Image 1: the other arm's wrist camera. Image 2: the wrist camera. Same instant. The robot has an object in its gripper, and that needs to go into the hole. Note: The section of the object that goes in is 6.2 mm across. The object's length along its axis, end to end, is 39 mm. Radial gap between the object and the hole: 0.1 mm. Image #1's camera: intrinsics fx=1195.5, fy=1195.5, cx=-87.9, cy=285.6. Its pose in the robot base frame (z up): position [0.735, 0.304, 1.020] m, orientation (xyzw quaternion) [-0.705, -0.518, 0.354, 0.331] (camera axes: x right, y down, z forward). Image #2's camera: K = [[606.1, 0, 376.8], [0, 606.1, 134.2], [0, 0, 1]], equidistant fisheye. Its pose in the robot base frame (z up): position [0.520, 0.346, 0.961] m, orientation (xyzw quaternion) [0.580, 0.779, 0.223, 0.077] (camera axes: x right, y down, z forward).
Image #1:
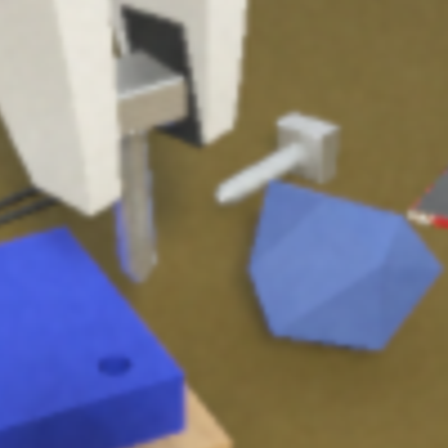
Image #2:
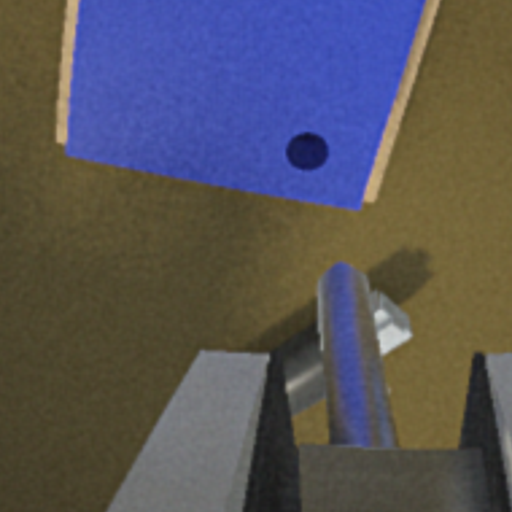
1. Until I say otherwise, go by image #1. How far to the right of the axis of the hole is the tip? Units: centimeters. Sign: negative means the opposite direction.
0.58
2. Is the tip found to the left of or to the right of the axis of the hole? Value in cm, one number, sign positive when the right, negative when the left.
0.58
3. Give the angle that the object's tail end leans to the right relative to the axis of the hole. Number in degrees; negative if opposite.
-1
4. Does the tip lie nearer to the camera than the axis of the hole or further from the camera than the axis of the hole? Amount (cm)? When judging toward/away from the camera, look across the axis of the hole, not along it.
0.28 cm nearer
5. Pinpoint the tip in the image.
(140, 280)
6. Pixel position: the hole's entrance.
(114, 365)
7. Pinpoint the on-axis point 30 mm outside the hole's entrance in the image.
(103, 229)
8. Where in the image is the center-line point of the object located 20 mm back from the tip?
(130, 181)
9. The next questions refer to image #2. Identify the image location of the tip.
(340, 268)
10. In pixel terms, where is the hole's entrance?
(307, 152)
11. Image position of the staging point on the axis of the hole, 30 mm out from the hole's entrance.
(319, 282)
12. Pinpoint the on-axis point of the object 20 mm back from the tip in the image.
(356, 389)
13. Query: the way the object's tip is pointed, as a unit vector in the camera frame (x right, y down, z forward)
[-0.13, -0.42, 0.90]
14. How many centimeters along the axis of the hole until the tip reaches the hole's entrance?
2.07 cm
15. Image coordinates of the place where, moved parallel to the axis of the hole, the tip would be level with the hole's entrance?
(328, 184)
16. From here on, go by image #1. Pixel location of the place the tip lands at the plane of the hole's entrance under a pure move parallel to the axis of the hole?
(146, 372)
